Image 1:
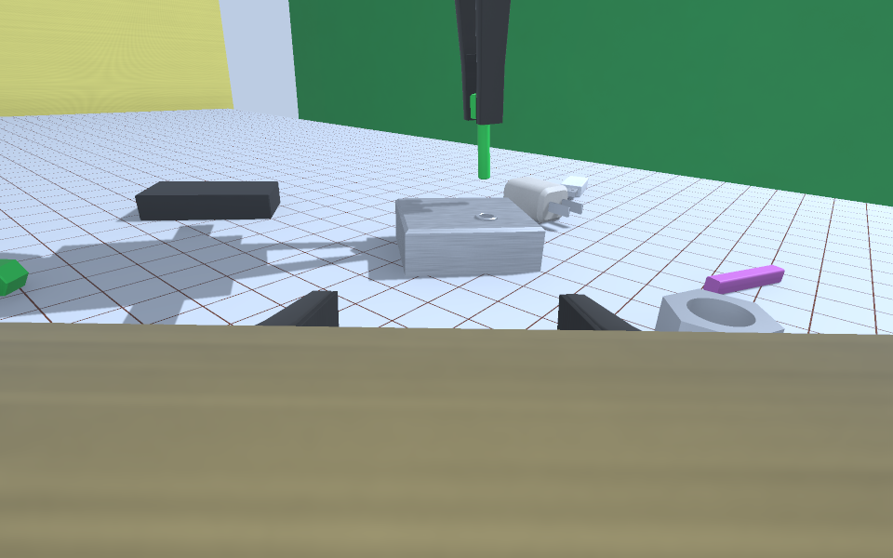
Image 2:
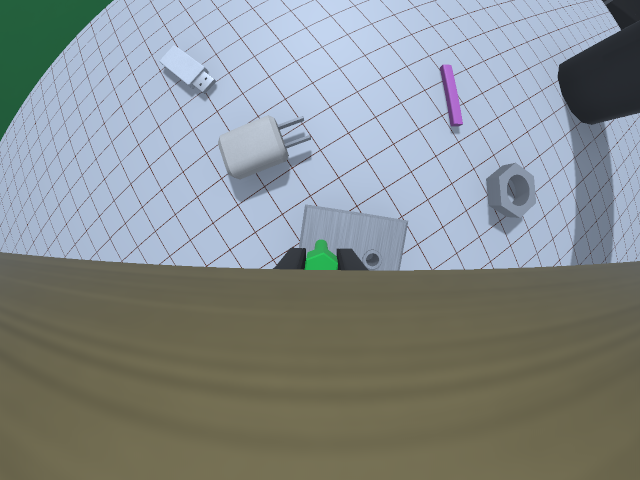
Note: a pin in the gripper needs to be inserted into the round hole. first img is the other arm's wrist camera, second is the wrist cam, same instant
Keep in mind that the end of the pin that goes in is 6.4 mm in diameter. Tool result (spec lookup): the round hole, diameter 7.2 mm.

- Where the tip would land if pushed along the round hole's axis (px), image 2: (321, 242)
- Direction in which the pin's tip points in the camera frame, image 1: [0.04, 0.90, 0.44]
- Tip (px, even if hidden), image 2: (321, 245)
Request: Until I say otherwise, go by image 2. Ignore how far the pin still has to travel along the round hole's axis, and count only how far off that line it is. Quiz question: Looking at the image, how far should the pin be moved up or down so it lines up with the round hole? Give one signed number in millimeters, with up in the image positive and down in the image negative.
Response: -10 mm
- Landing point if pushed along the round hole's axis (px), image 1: (482, 200)
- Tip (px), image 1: (484, 178)
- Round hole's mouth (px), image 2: (372, 259)
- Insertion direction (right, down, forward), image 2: [0.02, -0.11, 0.99]
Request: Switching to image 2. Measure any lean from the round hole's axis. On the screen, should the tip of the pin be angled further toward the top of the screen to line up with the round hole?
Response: No
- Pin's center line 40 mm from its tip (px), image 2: (320, 268)
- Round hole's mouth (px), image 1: (486, 215)
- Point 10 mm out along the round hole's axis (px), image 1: (487, 195)
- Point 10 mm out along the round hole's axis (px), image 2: (375, 263)
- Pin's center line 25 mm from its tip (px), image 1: (483, 130)
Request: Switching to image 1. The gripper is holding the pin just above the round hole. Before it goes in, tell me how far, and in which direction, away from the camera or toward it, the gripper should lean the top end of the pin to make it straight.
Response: 2.5 degrees, away from the camera
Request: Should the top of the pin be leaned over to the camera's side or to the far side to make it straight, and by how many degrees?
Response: To the far side, 2.5 degrees.
